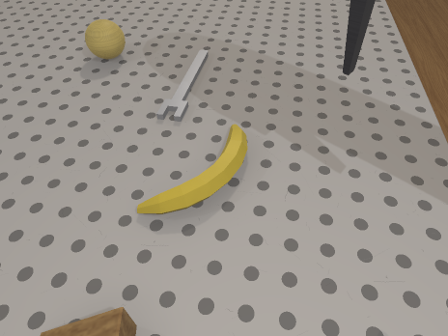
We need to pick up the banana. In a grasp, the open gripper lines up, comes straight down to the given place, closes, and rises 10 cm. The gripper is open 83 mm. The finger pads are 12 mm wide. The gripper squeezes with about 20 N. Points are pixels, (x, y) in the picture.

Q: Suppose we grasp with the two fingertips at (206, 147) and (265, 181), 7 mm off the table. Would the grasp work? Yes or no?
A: Yes
